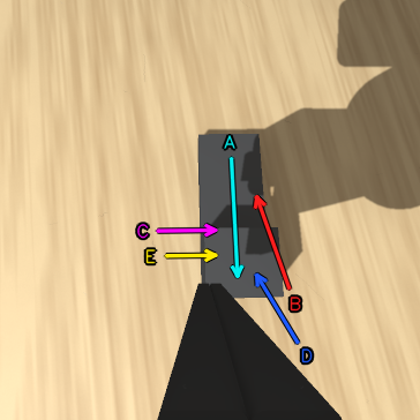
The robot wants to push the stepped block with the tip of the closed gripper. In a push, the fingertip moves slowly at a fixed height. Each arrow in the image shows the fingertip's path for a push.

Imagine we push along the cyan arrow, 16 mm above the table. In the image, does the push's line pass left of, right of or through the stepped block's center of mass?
Through it

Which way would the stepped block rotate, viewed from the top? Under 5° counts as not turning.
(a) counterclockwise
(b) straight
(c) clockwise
b
